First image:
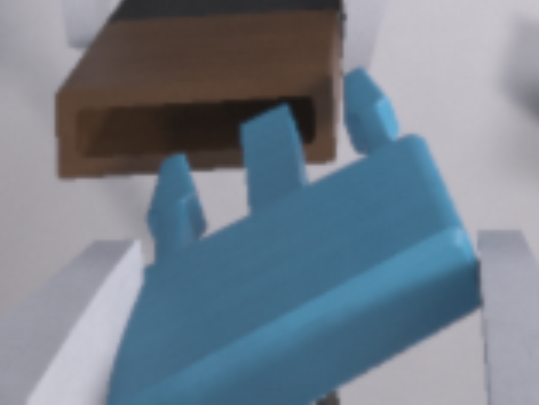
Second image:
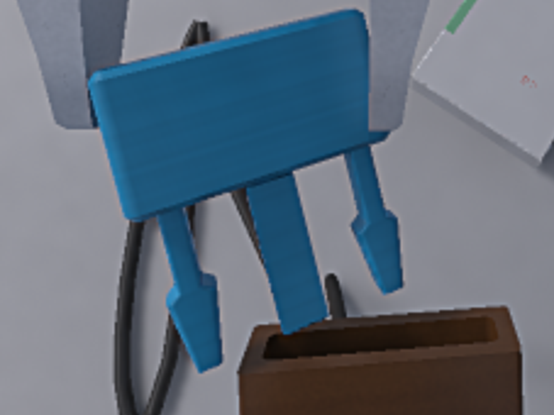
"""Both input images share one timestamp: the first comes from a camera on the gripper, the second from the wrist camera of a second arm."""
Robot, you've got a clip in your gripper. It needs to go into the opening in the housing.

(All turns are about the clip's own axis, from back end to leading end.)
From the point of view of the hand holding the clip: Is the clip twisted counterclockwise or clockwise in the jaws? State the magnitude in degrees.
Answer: 18 degrees counterclockwise
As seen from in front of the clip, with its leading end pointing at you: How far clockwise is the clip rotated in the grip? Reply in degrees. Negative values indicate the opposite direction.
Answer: 18
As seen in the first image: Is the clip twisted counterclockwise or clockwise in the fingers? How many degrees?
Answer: 18 degrees counterclockwise
